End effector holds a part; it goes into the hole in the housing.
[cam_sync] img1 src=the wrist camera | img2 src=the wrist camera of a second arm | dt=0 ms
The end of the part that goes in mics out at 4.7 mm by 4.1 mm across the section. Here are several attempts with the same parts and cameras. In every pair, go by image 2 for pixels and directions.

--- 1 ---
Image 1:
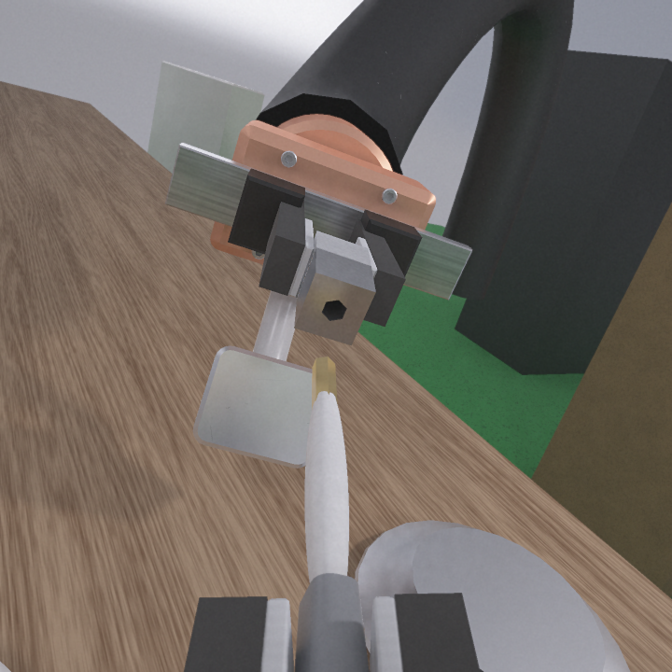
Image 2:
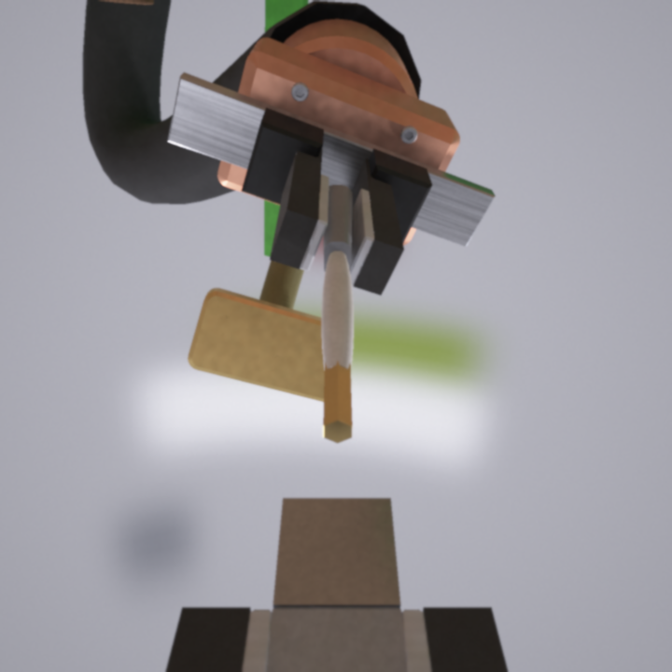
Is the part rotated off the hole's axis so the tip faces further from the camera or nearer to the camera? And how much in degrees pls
nearer, 2°
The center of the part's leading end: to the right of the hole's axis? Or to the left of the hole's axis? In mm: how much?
right, 0.1 mm
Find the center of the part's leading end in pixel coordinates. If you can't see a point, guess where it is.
(337, 432)
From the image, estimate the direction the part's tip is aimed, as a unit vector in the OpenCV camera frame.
[0.00, 0.57, -0.82]

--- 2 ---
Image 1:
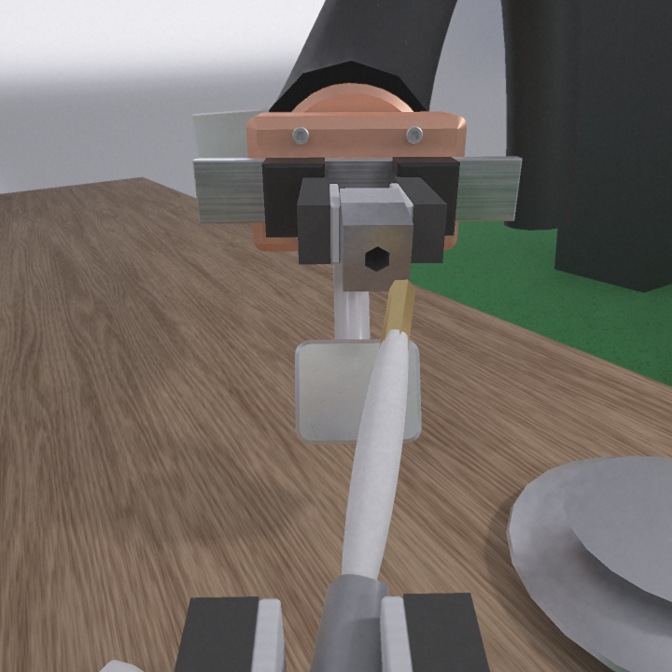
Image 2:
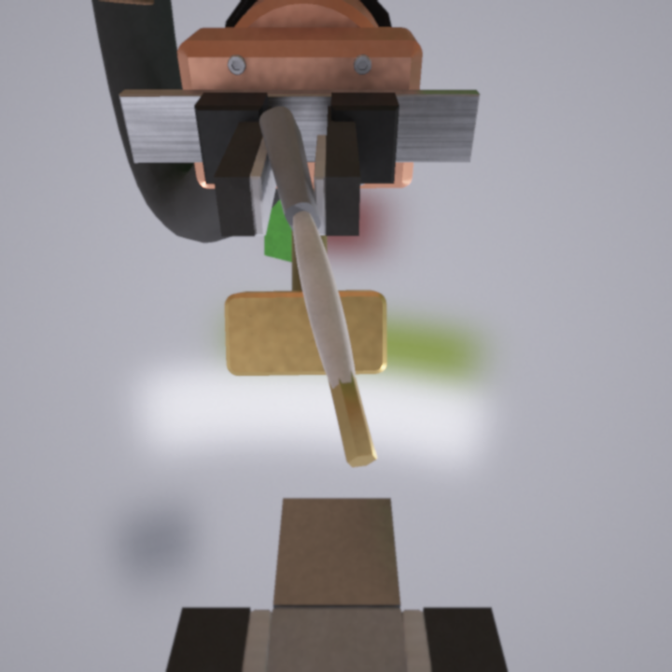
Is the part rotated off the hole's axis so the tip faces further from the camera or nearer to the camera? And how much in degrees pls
further, 18°
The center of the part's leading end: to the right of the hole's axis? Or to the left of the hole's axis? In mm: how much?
right, 3.7 mm
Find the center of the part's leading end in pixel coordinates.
(362, 461)
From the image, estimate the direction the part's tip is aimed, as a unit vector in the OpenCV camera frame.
[0.20, 0.80, -0.57]

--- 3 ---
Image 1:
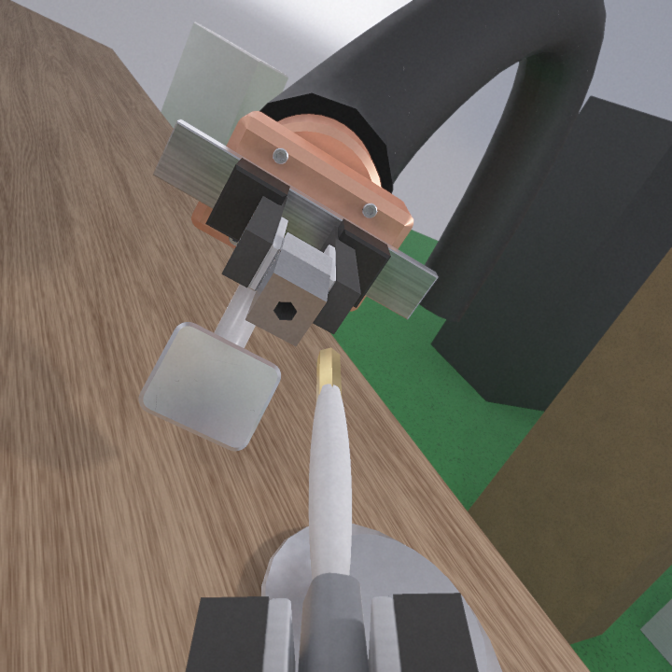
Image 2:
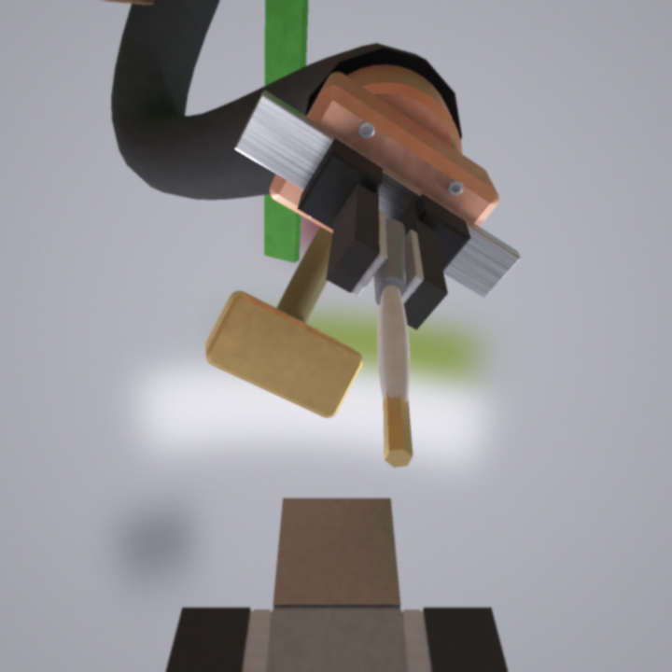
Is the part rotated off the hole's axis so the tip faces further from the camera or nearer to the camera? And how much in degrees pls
nearer, 3°
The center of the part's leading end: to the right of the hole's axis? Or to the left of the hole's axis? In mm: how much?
right, 9.4 mm
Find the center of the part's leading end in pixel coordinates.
(398, 458)
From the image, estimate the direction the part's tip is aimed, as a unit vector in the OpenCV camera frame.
[-0.06, 0.56, -0.82]
